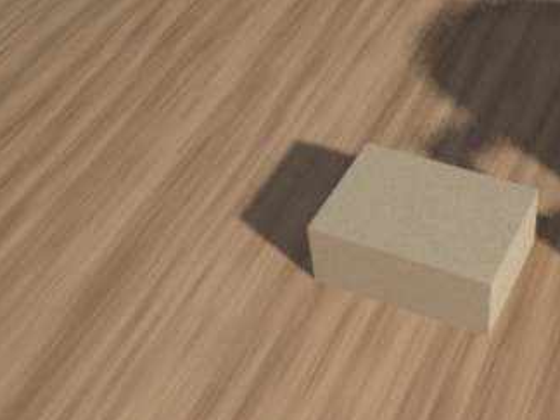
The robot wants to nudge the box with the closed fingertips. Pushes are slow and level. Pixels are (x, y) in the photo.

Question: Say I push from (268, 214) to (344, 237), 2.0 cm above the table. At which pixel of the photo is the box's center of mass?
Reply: (425, 235)

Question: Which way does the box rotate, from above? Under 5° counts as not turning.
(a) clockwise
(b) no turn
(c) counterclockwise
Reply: c
